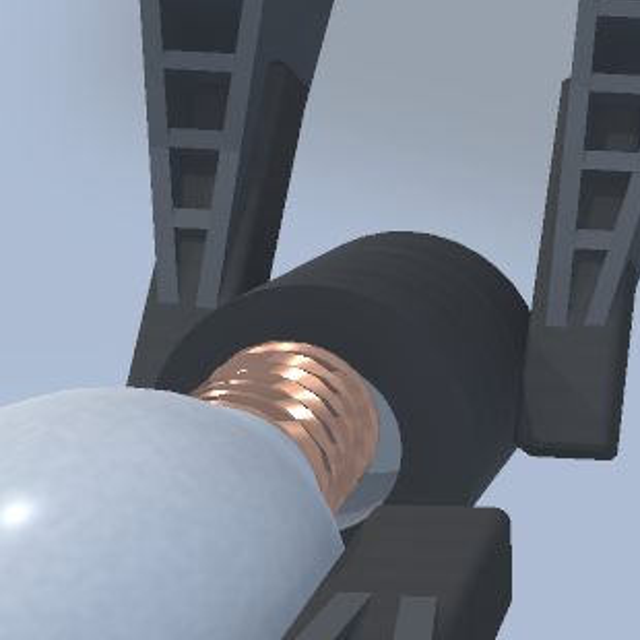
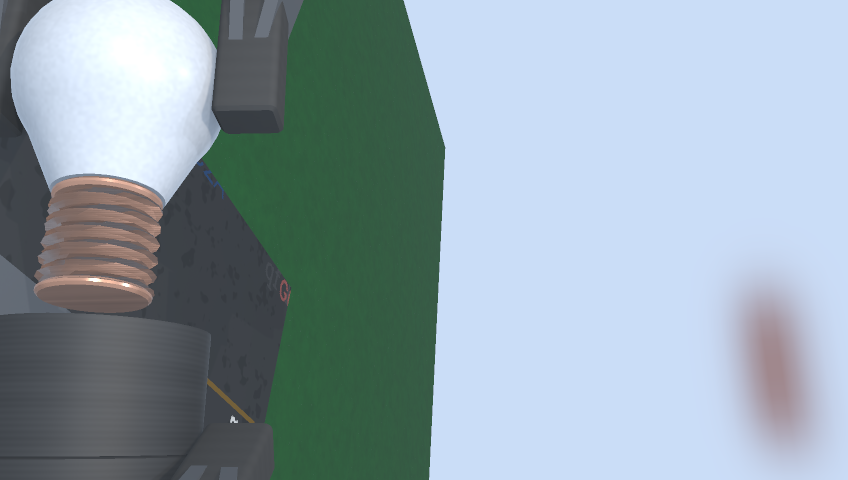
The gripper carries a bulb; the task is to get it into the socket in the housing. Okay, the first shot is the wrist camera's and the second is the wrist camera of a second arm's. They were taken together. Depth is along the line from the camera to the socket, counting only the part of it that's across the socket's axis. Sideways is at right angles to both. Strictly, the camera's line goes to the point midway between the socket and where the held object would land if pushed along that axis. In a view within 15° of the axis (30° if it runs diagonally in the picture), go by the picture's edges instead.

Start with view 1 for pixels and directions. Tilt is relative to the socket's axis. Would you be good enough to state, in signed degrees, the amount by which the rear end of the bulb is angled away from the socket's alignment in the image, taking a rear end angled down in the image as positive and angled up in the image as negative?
+5°
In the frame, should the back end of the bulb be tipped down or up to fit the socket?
up
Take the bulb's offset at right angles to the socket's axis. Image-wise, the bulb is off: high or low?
High
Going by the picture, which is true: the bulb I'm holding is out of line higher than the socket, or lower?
higher
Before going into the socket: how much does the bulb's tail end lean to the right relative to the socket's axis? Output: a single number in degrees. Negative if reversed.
+1
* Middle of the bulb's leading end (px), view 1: [294, 421]
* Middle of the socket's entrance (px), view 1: [311, 446]
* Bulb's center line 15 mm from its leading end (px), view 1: [211, 508]
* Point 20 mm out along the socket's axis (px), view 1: [193, 545]
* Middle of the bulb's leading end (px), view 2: [94, 299]
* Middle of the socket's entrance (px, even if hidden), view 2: [102, 331]
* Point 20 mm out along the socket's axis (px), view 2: [121, 184]
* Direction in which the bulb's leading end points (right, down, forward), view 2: [0.03, 0.93, -0.36]
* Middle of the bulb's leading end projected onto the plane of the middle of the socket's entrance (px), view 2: [90, 327]
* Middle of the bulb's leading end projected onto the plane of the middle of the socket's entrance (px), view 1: [311, 408]
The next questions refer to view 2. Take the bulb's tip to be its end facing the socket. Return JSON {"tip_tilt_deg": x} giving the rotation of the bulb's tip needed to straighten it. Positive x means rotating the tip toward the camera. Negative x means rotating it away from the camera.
{"tip_tilt_deg": -5}
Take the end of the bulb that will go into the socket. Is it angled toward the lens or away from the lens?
Toward the lens
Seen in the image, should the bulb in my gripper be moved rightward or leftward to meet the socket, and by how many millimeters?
Rightward, 1 mm
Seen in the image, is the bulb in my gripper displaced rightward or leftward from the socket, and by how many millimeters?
Leftward, 1 mm
